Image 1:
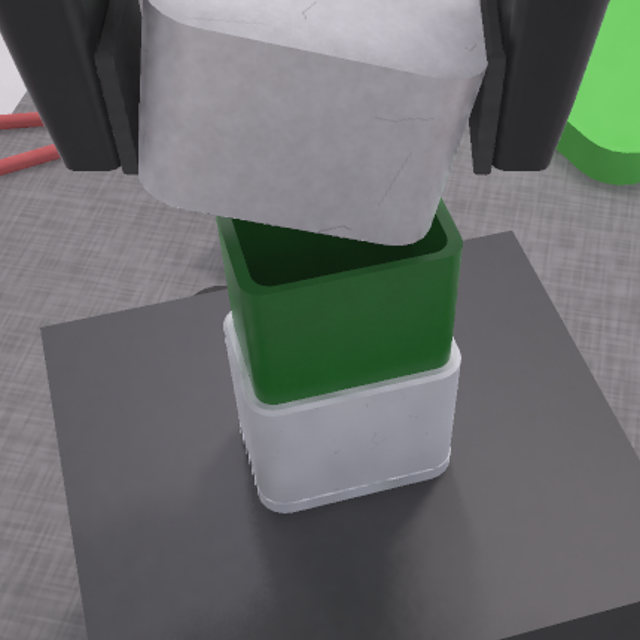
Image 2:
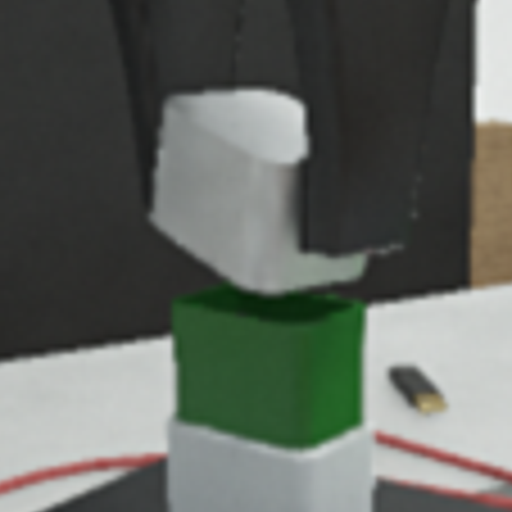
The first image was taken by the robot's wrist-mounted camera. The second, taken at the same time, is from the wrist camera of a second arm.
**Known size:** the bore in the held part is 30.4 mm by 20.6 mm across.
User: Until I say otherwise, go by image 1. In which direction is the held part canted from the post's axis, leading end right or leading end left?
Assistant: Left

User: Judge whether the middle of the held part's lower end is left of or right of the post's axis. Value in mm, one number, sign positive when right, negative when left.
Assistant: -5.5

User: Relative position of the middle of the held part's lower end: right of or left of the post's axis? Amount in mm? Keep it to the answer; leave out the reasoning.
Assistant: Left, 5.5 mm

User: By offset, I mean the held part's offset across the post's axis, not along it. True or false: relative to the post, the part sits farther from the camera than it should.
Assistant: True

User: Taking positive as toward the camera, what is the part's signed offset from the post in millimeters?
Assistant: -1.6 mm

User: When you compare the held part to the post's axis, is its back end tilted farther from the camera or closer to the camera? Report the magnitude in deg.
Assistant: Closer, 1°

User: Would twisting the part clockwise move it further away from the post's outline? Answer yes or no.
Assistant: Yes

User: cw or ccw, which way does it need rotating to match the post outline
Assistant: ccw
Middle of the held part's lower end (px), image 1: (290, 159)
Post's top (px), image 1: (337, 224)
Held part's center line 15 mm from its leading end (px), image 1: (311, 45)
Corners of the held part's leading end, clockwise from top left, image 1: (157, 69), (424, 122), (432, 254), (131, 202)
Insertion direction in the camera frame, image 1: [0.00, 0.53, 0.85]
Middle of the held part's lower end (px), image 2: (255, 245)
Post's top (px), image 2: (268, 303)
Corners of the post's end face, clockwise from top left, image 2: (164, 301), (236, 279), (373, 304), (305, 330)
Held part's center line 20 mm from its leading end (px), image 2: (270, 135)
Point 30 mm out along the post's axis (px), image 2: (268, 127)
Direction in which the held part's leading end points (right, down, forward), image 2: [-0.16, 0.91, 0.38]
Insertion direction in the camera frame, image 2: [-0.02, 0.97, 0.23]
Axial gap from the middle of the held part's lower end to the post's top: 9.0 mm
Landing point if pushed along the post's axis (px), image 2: (255, 295)
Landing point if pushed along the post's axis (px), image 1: (294, 217)

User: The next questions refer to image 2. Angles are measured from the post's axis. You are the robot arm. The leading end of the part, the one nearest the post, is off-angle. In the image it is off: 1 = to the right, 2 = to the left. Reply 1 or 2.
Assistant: 2

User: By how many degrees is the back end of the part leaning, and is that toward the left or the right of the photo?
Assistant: 7°, toward the right.

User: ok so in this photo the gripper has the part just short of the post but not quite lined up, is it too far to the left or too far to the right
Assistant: too far to the left

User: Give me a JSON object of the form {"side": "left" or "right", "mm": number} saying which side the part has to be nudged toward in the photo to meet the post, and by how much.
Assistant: {"side": "right", "mm": 2.2}
